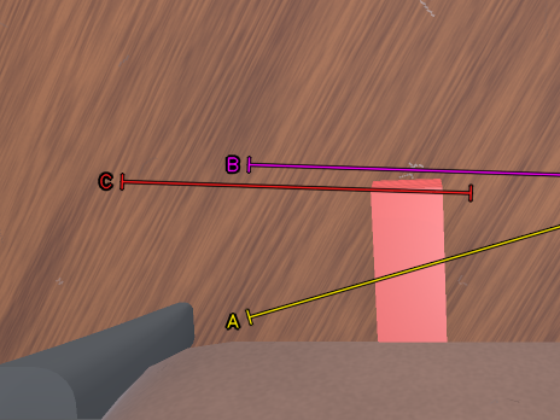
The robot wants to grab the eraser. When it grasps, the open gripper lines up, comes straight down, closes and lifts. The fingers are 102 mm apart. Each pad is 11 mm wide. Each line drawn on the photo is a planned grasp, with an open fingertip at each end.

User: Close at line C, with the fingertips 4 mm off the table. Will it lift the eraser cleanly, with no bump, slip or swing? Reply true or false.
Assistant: false
